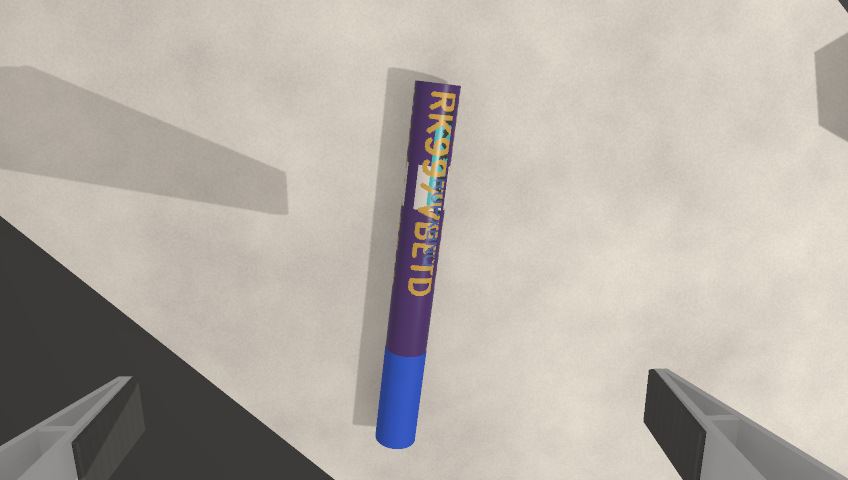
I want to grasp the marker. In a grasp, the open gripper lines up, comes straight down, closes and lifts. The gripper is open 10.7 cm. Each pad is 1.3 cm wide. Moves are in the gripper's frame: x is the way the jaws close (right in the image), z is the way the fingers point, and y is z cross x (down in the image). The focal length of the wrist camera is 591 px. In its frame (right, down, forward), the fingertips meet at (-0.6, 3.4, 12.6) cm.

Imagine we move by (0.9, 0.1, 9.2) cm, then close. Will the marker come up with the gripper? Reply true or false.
false
